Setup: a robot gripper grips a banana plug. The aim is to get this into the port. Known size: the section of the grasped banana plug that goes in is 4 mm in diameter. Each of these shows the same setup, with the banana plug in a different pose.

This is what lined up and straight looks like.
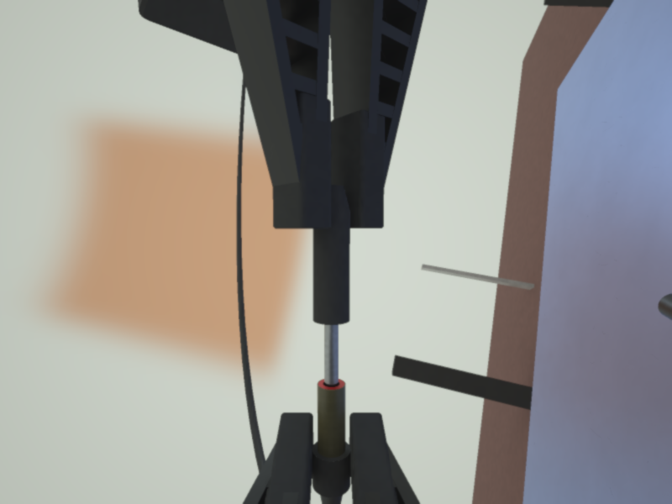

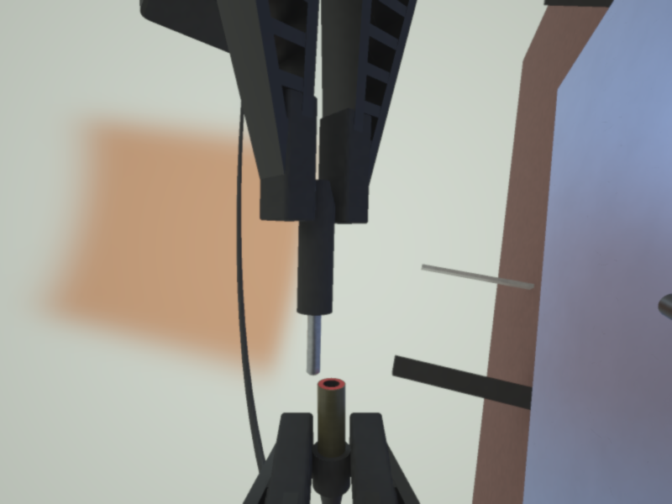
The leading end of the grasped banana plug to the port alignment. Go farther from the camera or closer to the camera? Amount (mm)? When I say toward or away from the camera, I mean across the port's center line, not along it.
2.3 mm closer
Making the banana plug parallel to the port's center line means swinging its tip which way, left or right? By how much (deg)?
1° right
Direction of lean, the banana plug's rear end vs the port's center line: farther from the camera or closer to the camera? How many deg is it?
1° farther
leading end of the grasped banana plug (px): (313,373)

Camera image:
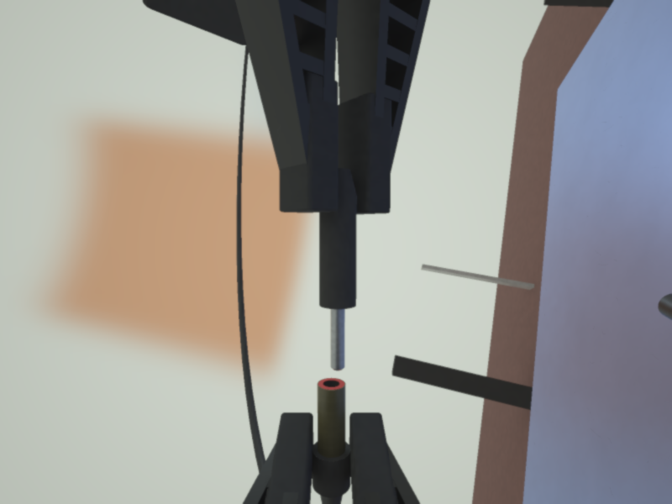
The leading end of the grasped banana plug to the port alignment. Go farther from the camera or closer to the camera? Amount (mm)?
0.3 mm farther
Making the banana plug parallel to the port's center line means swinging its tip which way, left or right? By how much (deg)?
0°
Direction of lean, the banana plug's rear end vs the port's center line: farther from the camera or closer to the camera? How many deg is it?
0°
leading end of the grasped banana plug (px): (337,368)

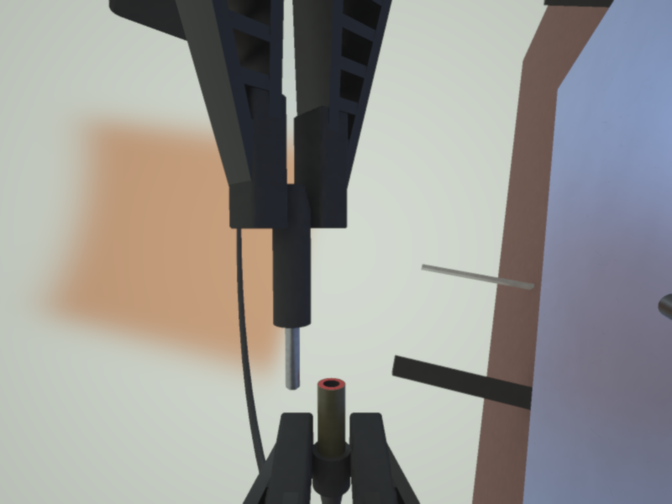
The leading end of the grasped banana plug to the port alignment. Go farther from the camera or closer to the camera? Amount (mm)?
2.4 mm farther
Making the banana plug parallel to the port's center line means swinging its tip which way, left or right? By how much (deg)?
0°
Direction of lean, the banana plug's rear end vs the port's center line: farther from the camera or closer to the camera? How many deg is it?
0°
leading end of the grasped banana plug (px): (292,388)

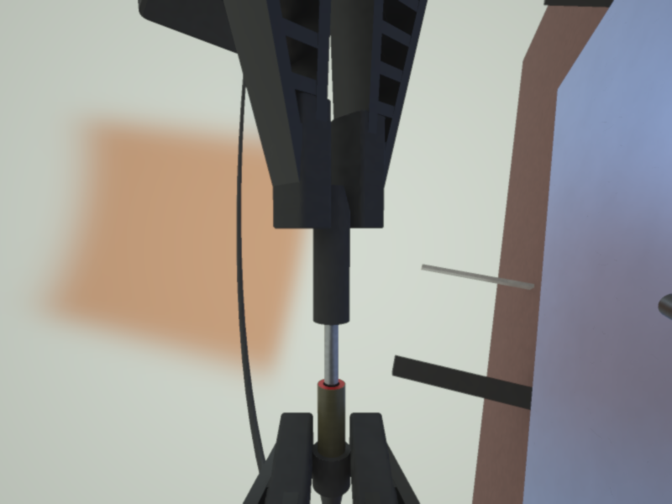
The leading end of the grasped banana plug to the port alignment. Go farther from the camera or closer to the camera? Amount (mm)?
0.2 mm farther
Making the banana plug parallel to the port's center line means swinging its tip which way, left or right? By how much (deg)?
0°
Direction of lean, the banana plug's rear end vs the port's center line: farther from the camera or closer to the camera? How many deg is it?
0°
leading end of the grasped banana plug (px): (331,383)

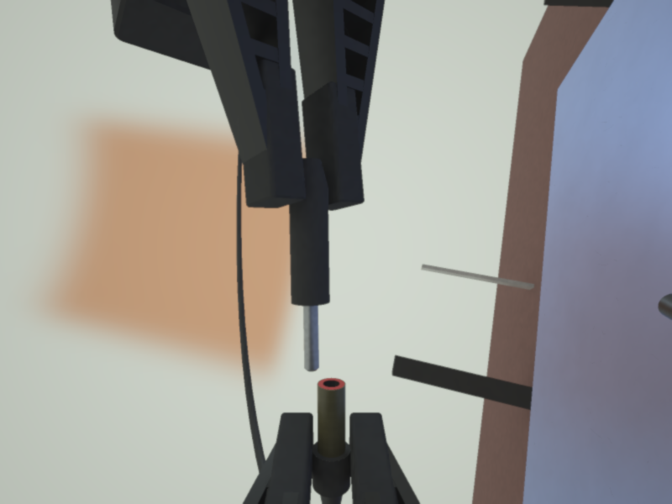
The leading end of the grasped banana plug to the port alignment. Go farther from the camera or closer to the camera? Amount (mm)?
5.3 mm farther
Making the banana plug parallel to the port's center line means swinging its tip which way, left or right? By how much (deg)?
1° left
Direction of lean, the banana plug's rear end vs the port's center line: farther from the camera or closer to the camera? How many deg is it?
1° farther
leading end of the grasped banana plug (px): (311,369)

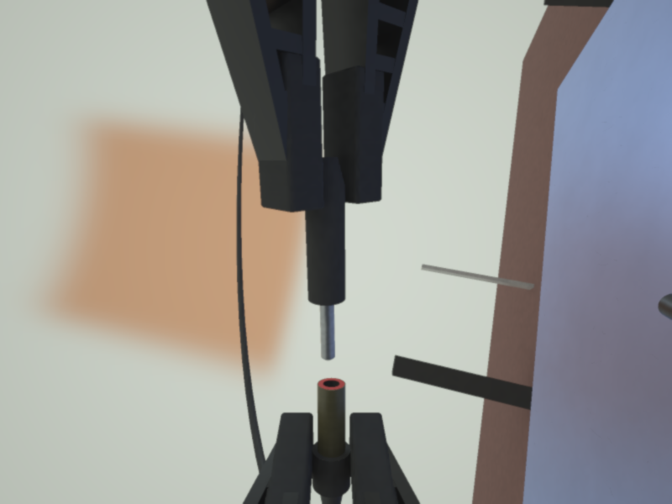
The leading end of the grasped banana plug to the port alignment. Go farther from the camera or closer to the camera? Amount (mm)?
0.8 mm closer
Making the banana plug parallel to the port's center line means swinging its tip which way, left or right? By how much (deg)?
1° left
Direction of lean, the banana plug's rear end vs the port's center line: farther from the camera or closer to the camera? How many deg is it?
11° closer
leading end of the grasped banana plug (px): (328,358)

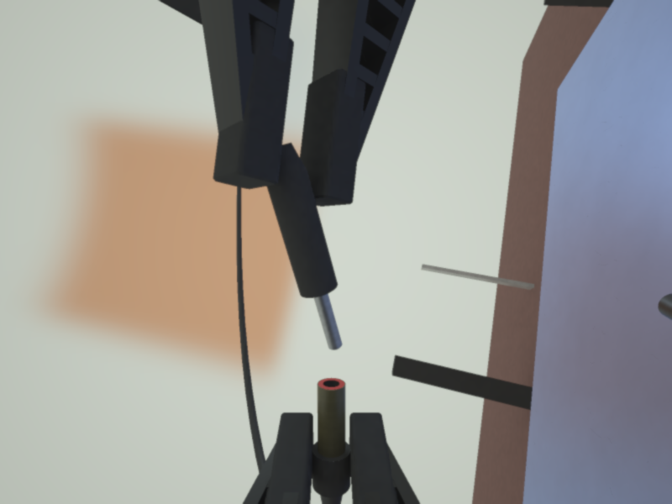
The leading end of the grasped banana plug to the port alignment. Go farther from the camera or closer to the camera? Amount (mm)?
1.6 mm farther
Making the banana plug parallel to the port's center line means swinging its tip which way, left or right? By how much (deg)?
14° left
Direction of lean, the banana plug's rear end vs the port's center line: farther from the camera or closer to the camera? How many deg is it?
14° closer
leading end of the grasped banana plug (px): (335,347)
